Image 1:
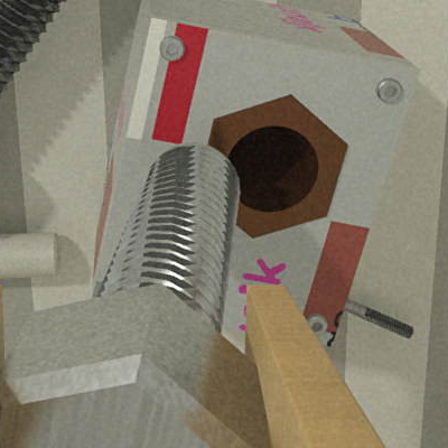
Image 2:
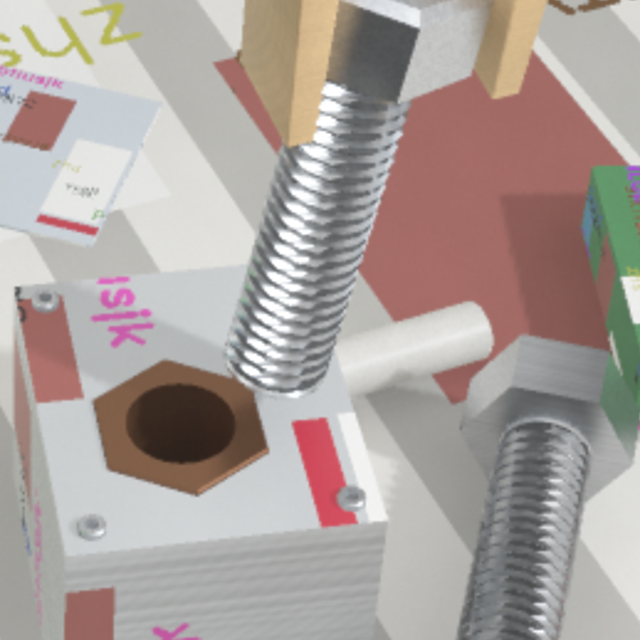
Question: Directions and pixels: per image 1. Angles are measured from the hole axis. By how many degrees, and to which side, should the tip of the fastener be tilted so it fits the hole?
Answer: 10° to the left

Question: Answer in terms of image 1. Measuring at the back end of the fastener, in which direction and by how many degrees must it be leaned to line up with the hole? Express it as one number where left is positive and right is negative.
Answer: -10°

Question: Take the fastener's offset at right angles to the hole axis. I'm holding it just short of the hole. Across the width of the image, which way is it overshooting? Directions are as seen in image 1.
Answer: To the left.

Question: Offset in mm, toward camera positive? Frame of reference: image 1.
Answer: 6.2 mm

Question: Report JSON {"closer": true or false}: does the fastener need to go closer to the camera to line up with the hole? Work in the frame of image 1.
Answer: {"closer": false}
